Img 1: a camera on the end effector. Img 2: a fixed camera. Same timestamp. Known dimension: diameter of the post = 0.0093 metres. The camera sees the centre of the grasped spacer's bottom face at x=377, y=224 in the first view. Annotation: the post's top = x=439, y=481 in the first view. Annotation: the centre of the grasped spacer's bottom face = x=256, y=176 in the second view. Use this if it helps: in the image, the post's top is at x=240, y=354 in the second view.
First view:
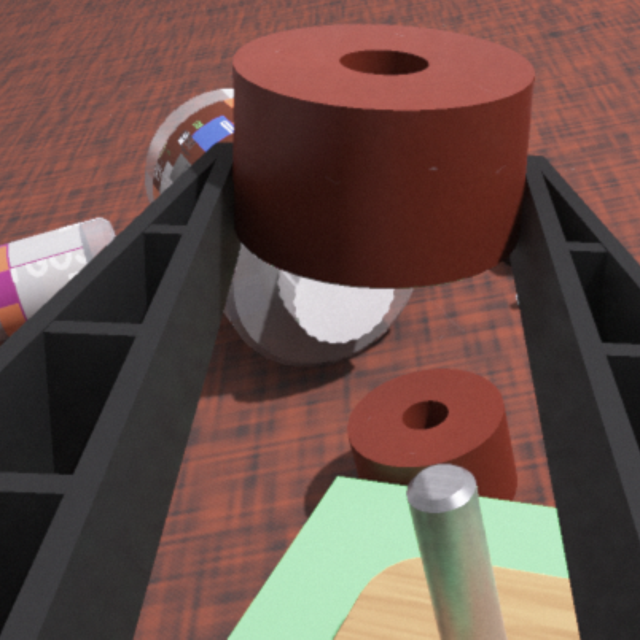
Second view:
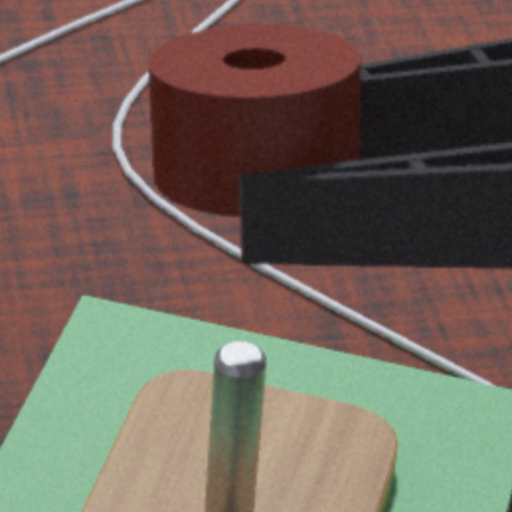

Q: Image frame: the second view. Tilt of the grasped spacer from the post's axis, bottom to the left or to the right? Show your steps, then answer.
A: Bottom at x=256, y=176
10 mm back along its center line: x=255, y=117
If it were straight, that would be at x=260, y=124
The difference has a component of 5.6 px to the left
At about 6.32 px/mm, that's 5.6 / 6.32 = 0.9 mm
Its tail end leans asin(0.9 / 10) = 5° that way, so its bottom points to the right
So: right
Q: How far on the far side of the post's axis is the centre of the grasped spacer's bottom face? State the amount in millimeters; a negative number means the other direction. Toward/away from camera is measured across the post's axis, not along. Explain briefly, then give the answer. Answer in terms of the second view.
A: The second view: bottom at x=256, y=176, post at x=240, y=354
The first view: bottom at x=377, y=224, post at x=439, y=481
Let g be the gap along the axis, d the offset away from the second view's camera, and s the offset to the right in the second view
s ≈ 0.4 mm
In the second view it looks 28.8 mm out along the axis: 0.76 g + 0.65 d = 28.8
In the first view it looks -0.7 mm across the axis (right is positive): 0.95 d - 0.3 s = -0.7
Solving: g = 38.4 mm, d = -0.6 mm
So: -0.6
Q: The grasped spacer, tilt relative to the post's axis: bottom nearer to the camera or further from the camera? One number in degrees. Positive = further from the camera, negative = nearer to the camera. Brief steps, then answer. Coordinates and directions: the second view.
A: If it were straight, the grasped spacer would be seen about 54° from end-on
It's seen about 67° from end-on
Its tail end leans 67 - 54 = 13° further from the camera, so its bottom points nearer to the camera
So: -13
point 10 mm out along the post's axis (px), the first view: x=425, y=419
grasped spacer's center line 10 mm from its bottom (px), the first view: x=380, y=144
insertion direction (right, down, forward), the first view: [0.19, 0.89, 0.41]
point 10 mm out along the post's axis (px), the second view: x=244, y=310
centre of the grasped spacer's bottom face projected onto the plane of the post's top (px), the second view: x=242, y=357
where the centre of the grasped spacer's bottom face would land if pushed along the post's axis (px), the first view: x=434, y=483
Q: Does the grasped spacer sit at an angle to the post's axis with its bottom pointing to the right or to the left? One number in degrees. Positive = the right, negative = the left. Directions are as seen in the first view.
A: -14
